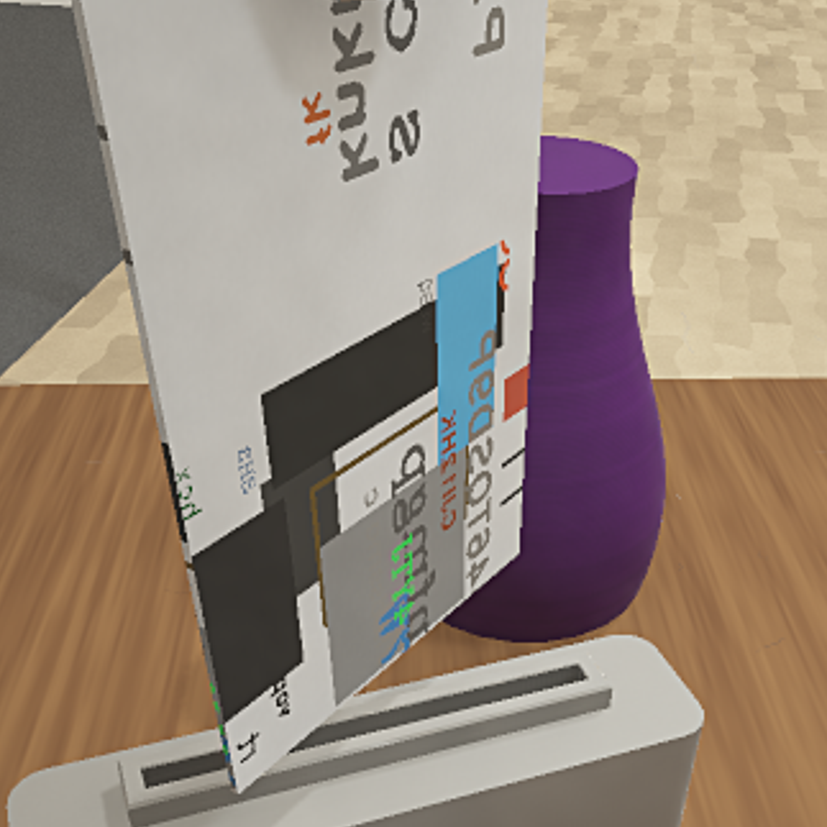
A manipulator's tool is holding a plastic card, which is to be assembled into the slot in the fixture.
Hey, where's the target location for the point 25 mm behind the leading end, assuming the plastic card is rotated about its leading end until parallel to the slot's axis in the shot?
x=385, y=474
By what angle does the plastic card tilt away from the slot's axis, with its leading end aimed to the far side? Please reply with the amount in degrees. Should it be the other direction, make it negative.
0
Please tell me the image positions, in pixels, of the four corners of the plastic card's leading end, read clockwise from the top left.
x=241, y=784, x=507, y=557, x=513, y=559, x=247, y=788
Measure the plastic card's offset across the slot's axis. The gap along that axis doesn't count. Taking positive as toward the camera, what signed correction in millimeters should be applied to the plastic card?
+2.1 mm
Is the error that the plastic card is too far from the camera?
Yes
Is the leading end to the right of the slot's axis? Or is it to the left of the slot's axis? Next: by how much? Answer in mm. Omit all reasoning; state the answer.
2.6 mm right
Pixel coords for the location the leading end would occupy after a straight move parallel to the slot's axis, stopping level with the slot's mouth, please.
x=396, y=708
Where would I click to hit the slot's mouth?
x=375, y=721
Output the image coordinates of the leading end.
x=393, y=658
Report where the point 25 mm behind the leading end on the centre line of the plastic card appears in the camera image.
x=385, y=474
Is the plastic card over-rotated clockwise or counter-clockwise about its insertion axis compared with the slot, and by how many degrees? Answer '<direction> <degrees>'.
counter-clockwise 35
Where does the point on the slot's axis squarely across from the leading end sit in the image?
x=372, y=670
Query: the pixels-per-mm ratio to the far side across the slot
5.6
